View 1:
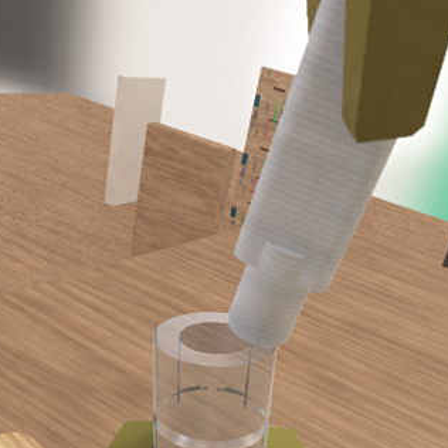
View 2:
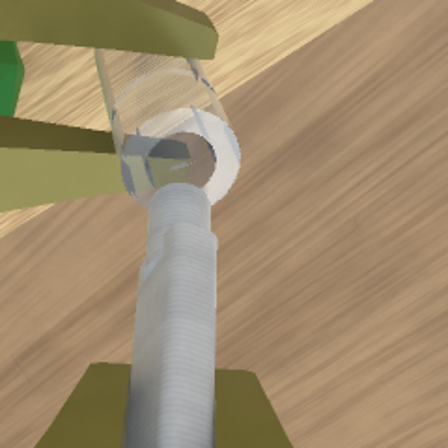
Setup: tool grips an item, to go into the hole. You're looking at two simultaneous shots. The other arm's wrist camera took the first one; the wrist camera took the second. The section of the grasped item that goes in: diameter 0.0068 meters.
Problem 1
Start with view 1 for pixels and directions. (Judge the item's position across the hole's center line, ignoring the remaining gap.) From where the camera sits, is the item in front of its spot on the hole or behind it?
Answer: behind

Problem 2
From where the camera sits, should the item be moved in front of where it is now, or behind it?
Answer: in front

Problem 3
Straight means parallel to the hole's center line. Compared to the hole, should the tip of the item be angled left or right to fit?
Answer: Right.

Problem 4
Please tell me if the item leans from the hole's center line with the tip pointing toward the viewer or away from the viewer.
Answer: Away
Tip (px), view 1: (257, 328)
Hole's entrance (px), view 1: (215, 337)
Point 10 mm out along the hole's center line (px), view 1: (220, 245)
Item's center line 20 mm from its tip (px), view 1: (331, 146)
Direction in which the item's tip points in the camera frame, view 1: [-0.27, 0.73, 0.63]
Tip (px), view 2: (180, 204)
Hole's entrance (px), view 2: (181, 164)
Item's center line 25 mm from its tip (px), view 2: (170, 390)
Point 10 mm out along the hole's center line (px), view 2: (197, 213)
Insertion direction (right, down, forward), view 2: [-0.14, -0.63, 0.76]
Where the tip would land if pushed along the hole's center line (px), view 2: (178, 199)
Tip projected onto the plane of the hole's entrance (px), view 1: (256, 336)

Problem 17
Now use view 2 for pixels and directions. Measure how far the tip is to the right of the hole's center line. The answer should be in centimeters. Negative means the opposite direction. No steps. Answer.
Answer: -0.15

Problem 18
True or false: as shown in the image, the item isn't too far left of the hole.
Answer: False
